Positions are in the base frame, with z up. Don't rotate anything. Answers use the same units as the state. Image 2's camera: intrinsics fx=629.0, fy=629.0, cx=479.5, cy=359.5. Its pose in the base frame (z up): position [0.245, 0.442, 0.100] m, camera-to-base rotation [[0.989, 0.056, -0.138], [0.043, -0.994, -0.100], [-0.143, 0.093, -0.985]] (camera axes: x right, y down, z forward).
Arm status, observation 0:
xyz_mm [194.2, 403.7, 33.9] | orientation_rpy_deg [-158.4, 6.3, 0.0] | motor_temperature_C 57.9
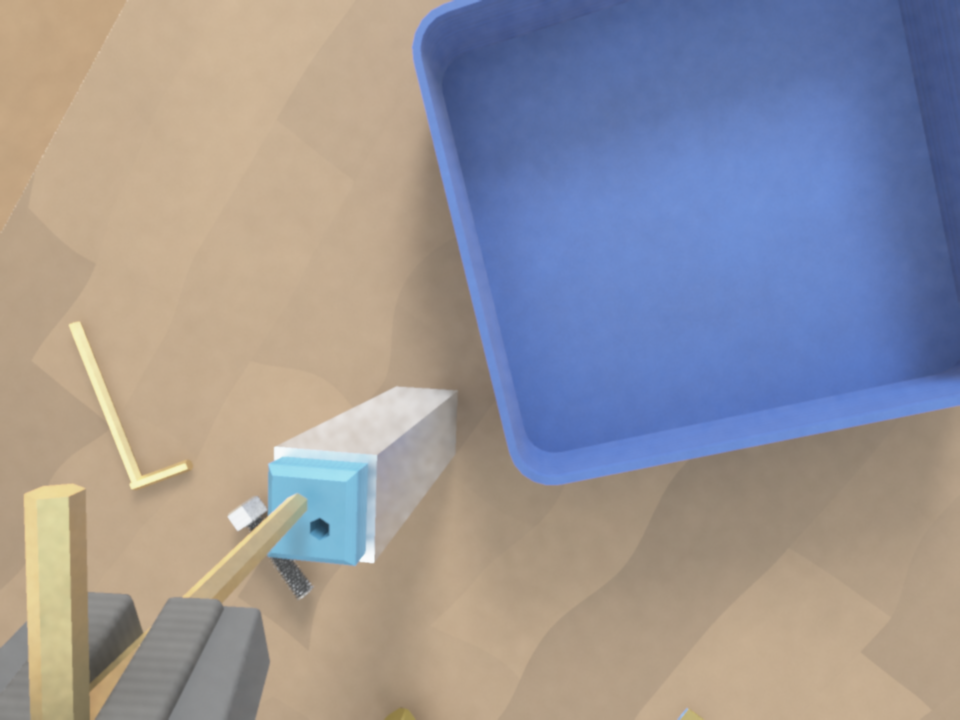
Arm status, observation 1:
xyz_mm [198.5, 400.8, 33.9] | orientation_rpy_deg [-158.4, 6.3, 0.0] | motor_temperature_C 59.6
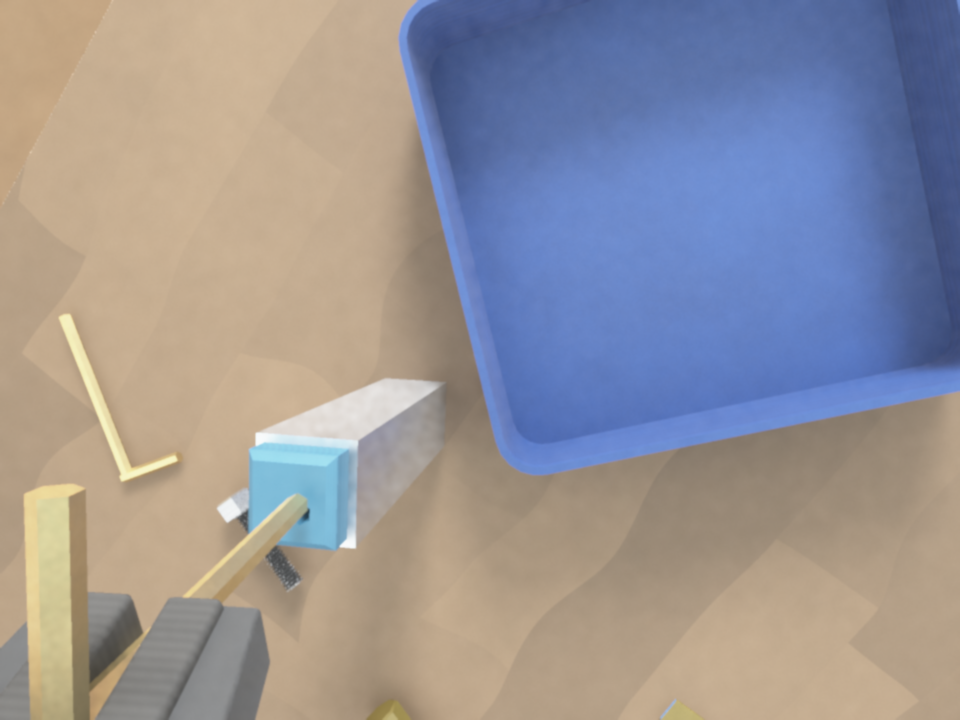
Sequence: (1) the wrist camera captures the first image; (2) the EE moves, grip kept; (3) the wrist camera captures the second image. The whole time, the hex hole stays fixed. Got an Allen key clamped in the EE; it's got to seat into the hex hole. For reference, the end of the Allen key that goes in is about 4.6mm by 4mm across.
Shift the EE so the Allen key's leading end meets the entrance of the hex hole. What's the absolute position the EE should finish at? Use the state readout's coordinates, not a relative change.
[197.5, 397.5, 30.7]
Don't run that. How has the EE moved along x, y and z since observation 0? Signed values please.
[4.3, -2.9, 0.0]
